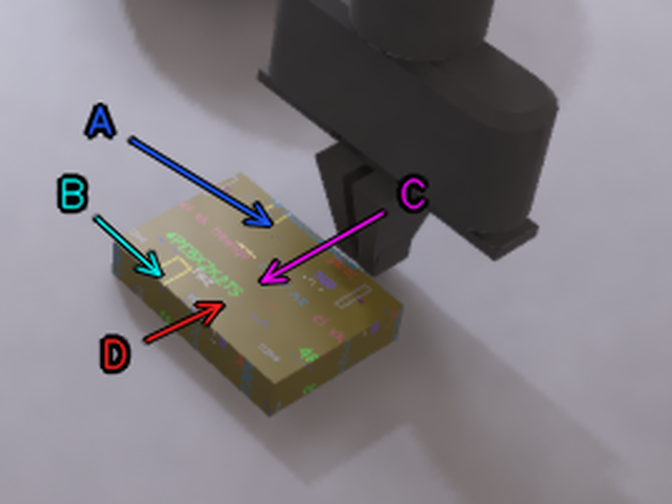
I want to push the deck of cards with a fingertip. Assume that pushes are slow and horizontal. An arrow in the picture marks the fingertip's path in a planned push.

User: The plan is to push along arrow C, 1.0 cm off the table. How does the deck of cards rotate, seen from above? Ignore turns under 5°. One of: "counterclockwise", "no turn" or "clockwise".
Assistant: no turn
